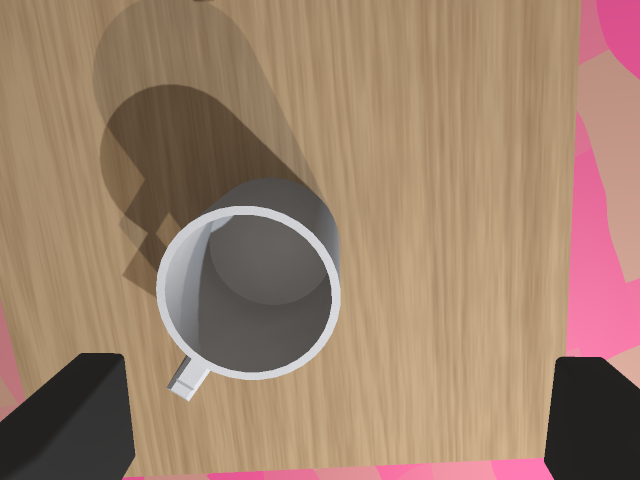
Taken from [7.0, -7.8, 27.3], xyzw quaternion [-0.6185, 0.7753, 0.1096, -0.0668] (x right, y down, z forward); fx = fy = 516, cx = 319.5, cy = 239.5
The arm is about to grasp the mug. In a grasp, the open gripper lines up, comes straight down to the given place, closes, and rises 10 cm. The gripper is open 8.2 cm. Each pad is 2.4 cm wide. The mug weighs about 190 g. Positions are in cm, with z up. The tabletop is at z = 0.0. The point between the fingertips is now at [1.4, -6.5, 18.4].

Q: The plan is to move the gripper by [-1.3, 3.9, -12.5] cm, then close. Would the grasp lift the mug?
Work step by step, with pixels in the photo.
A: Open fingertips: [165, 289] and [349, 290]
Their height above the table: 5.9 cm
Way in: clear.
The fingers overlap it by 2.1 cm from their tips.
Width at the pads: 7.3 cm
Once gripped, the pads press on it head-on.
Weight: about 190 g
Center of mass: [256, 272], 0.1 cm horizontally from the middle of where it's gripped
The pads can hold that.
Answer: Yes.

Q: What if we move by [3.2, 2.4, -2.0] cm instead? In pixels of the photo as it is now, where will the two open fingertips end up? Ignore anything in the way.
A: [17, 254] and [383, 254]

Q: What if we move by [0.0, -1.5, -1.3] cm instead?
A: [218, 362] and [598, 365]

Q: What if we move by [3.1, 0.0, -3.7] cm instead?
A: [148, 218] and [474, 217]

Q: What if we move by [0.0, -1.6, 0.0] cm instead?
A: [208, 392] and [635, 397]
